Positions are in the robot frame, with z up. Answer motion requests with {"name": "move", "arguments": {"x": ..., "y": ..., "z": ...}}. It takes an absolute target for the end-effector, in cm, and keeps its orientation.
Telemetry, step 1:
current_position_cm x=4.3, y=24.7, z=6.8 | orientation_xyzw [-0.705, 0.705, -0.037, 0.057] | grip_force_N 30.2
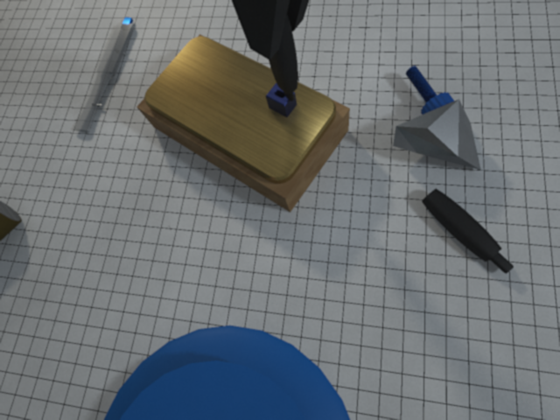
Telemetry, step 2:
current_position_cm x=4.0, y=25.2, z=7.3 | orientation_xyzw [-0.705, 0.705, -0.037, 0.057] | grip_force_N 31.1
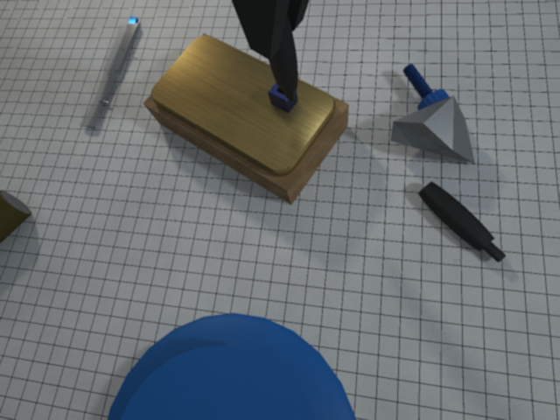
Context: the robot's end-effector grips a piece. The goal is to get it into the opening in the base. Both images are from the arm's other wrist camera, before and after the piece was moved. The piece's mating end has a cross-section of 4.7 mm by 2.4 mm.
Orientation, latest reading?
[-0.705, 0.705, -0.037, 0.057]
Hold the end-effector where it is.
{"name": "move", "arguments": {"x": 4.0, "y": 25.2, "z": 7.3}}
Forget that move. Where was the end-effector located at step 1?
x=4.3, y=24.7, z=6.8
